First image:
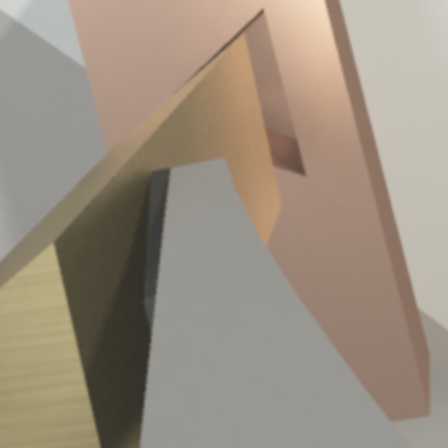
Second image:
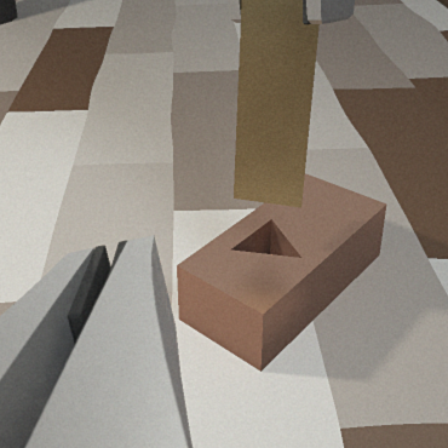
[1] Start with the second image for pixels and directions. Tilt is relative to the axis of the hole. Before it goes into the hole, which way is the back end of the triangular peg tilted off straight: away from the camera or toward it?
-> The back end is tilted 2° away from the camera.
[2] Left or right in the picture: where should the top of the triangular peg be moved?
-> Left
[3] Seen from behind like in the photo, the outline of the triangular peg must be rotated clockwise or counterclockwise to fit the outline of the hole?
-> counterclockwise
